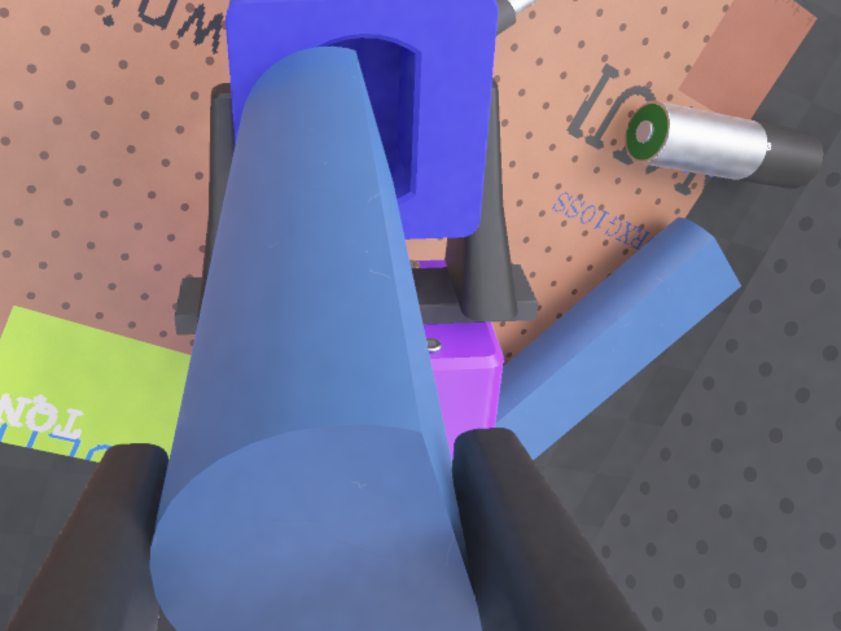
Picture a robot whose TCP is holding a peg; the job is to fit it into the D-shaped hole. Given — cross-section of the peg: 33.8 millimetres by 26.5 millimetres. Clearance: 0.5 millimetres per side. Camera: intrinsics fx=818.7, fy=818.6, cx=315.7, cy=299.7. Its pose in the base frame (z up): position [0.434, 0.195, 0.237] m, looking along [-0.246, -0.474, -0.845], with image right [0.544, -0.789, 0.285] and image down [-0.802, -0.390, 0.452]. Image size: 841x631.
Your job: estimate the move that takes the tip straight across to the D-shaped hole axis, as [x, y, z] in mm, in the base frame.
[4.1, -5.2, 1.8]
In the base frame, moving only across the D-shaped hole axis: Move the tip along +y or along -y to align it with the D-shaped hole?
-y
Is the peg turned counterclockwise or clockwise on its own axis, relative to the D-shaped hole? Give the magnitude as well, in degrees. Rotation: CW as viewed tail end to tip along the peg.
counterclockwise, 15.8°
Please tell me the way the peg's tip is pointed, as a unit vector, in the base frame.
[0.21, -0.19, -0.96]
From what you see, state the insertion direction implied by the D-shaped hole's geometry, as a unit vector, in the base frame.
[0.20, -0.17, -0.97]
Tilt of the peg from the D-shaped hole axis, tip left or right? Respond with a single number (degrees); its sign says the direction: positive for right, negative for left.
+1.5
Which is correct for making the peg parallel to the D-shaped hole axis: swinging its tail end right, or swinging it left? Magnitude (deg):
right, 1.5°
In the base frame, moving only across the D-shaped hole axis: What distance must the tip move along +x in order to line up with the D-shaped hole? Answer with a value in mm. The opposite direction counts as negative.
+4.1
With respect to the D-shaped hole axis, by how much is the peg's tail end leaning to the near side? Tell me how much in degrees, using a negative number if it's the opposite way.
+0.4
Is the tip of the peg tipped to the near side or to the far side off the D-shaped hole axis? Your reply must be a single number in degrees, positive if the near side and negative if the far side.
-0.4
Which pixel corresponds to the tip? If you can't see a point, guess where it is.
(327, 134)
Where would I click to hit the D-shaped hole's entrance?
(361, 129)
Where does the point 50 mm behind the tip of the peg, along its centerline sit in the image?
(333, 259)
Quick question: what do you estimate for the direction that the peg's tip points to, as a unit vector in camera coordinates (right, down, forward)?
[-0.01, -0.53, 0.85]
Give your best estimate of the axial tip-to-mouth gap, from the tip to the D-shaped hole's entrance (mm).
1.2 mm
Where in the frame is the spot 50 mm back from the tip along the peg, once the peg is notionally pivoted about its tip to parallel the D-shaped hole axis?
(342, 260)
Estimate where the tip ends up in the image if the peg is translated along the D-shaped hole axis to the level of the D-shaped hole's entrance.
(327, 131)
